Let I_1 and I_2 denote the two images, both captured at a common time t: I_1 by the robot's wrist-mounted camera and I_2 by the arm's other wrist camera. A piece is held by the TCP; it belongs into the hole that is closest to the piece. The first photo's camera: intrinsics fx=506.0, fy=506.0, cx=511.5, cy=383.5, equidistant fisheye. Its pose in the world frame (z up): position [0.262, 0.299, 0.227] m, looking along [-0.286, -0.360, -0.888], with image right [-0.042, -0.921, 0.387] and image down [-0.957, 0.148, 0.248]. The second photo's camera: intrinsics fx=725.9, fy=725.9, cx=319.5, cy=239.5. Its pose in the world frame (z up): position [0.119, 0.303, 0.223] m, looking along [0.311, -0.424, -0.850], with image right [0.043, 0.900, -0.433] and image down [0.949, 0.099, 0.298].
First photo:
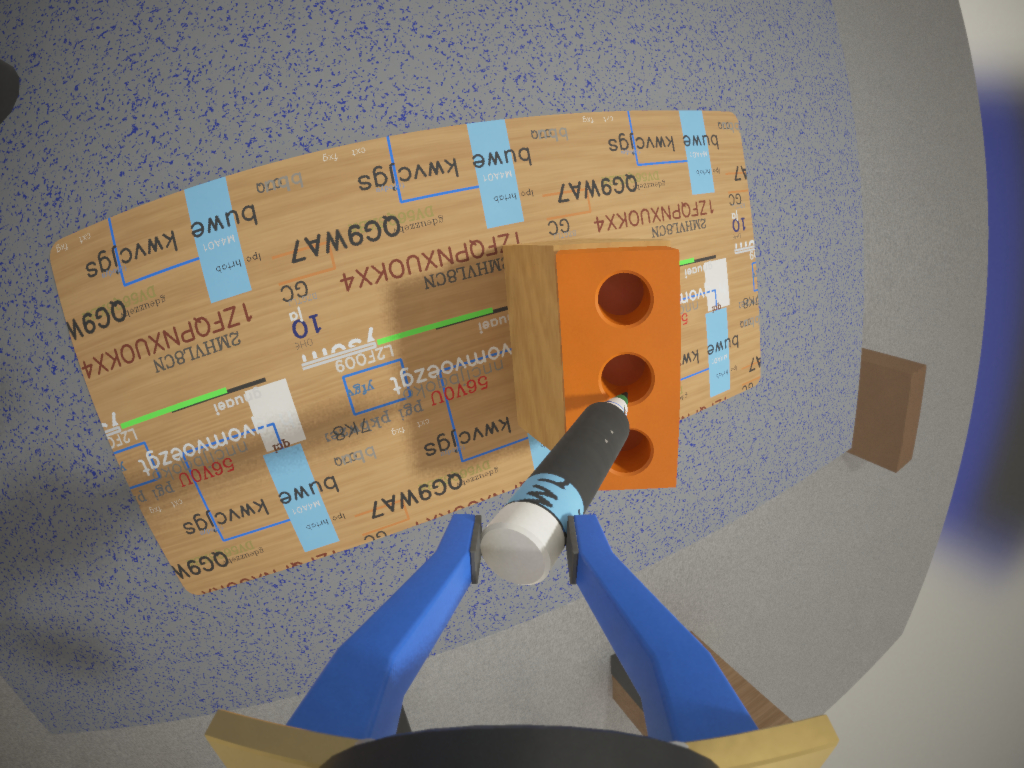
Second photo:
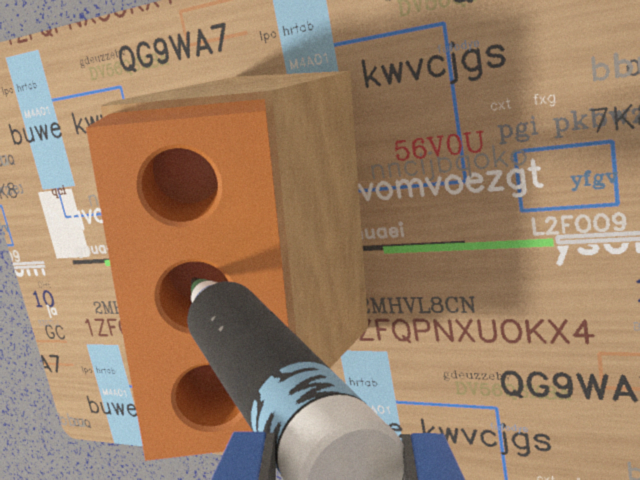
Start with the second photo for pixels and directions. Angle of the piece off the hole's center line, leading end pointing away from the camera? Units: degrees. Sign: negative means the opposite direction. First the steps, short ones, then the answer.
Leading end at x=194, y=280
50 mm back along its center line: x=241, y=338
If it were straight, that would be at x=175, y=353
The difference has a component of 24.3 px toward the camera
At about 3.96 px/mm, that's 24.3 / 3.96 = 6.1 mm
Its rear end leans asin(6.1 / 50) = 7° that way, so its leading end points away from the camera
So: 7
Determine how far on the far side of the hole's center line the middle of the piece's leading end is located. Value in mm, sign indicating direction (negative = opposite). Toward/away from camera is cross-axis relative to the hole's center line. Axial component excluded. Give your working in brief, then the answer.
The second photo: leading end at x=194, y=280, hole at x=195, y=297
The first photo: leading end at x=625, y=394, hole at x=626, y=379
Let g be the gap along the axis, d the offset away from the second photo's camera, and s the offset to the right in the second photo
s ≈ -1.5 mm
In the second photo it looks -4.8 mm out along the axis: 0.37 g + 0.93 d + 0.01 s = -4.8
In the first photo it looks 5.7 mm out along the axis: 0.31 g - 0.78 d - 0.54 s = 5.7
Solving: g = 1.4 mm, d = -5.7 mm
So: -5.7
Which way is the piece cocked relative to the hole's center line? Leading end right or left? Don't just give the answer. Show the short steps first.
Leading end at x=194, y=280
50 mm back along its center line: x=241, y=338
If it were straight, that would be at x=175, y=353
The difference has a component of 61.1 px right
At about 4.32 px/mm, that's 61.1 / 4.32 = 14.1 mm
Its rear end leans asin(14.1 / 50) = 16° that way, so its leading end points left
So: Left
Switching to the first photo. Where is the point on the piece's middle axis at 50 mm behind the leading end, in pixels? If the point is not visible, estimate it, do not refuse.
x=591, y=444
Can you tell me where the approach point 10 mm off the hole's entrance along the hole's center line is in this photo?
x=628, y=387
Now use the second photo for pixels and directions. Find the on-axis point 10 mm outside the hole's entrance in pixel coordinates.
x=192, y=309
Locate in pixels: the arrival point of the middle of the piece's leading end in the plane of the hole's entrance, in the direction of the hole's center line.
x=194, y=278
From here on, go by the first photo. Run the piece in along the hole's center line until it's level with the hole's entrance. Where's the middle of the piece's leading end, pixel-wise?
x=625, y=392
